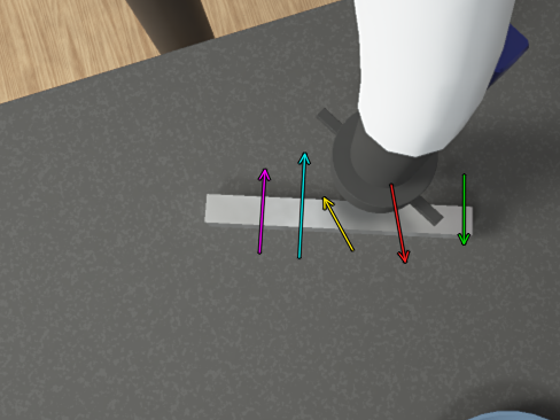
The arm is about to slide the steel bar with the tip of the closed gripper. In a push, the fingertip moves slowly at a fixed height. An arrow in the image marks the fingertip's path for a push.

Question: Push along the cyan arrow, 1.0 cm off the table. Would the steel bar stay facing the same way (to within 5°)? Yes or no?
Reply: No

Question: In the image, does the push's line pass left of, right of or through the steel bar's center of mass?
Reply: Left of it

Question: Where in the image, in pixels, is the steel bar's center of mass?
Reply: (337, 217)

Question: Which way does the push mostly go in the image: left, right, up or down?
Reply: up
